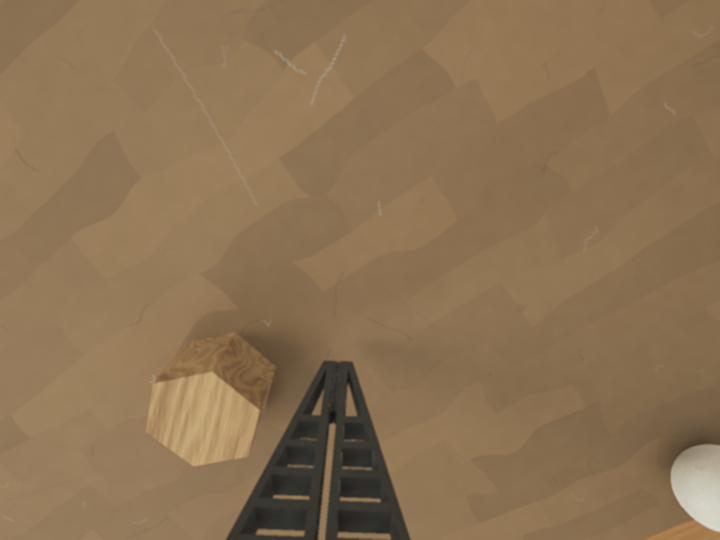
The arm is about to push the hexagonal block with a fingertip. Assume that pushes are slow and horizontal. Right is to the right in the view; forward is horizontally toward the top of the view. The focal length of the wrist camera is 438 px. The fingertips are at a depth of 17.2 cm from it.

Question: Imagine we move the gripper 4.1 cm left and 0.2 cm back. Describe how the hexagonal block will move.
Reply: It slides, and turns counterclockwise by about 20° (seen from above).
